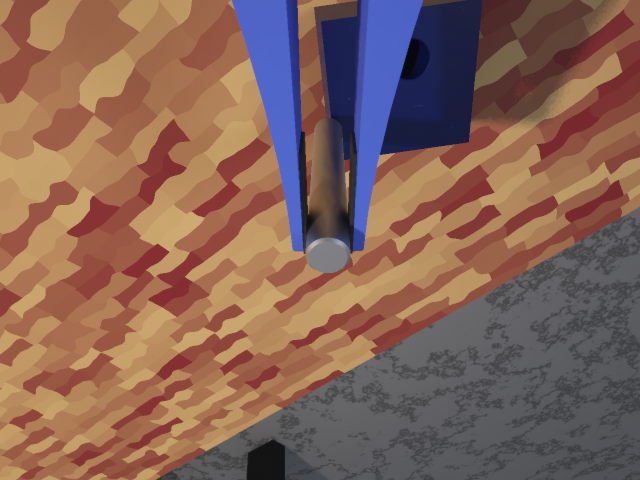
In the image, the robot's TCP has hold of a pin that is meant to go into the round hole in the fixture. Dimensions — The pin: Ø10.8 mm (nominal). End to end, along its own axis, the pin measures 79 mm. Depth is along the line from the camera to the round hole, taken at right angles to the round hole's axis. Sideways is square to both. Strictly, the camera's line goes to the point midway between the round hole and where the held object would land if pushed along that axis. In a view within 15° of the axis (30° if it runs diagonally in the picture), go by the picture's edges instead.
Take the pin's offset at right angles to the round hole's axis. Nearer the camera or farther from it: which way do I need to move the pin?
Nearer the camera.

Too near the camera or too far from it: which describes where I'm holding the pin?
Too far from it.

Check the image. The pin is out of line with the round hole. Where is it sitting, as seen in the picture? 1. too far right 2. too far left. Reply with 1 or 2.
2

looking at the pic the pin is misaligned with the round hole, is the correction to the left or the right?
to the right

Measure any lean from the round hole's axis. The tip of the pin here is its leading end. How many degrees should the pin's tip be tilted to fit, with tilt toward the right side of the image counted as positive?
-5°

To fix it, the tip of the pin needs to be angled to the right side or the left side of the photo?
It needs to be angled to the left side.
